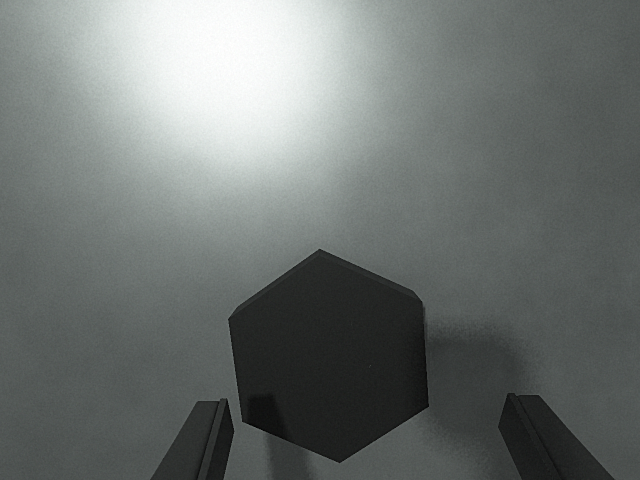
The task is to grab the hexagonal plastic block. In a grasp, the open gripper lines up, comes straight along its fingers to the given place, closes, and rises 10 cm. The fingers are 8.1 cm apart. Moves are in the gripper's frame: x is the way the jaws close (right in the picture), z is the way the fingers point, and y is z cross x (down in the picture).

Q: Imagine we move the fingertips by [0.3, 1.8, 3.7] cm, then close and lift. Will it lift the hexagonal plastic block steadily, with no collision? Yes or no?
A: No
